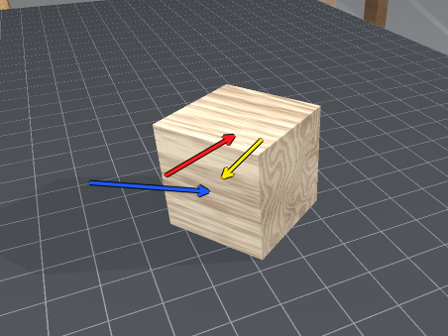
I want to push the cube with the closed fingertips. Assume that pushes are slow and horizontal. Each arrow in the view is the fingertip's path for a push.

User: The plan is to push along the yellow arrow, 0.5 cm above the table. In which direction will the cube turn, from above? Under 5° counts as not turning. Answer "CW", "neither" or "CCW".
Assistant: CCW
